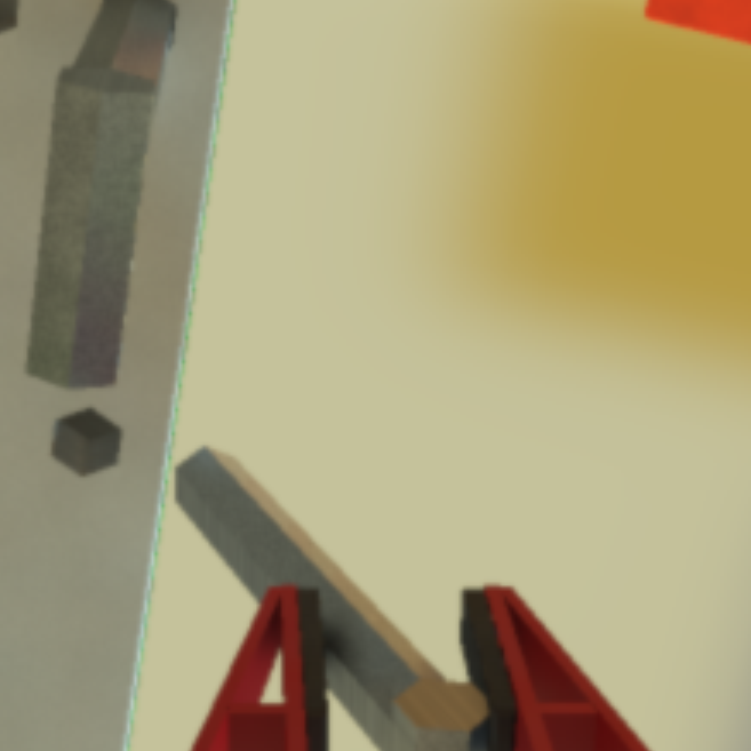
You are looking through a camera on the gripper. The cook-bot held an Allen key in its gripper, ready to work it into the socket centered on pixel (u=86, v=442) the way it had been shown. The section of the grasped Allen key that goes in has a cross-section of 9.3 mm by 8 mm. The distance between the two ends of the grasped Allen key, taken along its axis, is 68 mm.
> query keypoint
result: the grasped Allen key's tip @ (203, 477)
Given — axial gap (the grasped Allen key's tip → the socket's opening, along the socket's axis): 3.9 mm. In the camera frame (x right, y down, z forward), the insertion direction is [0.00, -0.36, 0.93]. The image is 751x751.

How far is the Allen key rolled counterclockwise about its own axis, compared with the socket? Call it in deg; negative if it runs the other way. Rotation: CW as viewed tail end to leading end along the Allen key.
8
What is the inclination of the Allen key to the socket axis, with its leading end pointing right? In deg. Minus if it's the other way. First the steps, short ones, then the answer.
Leading end at (203, 477)
50 mm back along its center line: (379, 676)
If it were straight, that would be at (191, 705)
The difference has a component of 184.6 px right
At about 10.23 px/mm, that's 184.6 / 10.23 = 18.0 mm
Its tail end leans asin(18.0 / 50) = 21° that way, so its leading end points left
=> -21
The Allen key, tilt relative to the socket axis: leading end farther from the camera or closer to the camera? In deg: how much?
Farther, 4 degrees
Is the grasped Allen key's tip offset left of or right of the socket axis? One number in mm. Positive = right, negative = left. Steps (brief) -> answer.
Leading end at (203, 477), socket at (86, 442)
Gap along the axis ≈ 3.9 mm
Pushed straight in, it lands at (204, 464)
Its miss has a component of 119.7 px right
Scale that way ≈ 7.89 px/mm
Offset = 119.7 / 7.89 = 15.2 mm
=> 15.2
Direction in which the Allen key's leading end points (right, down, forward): [-0.37, -0.31, 0.88]
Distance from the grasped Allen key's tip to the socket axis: 15.2 mm
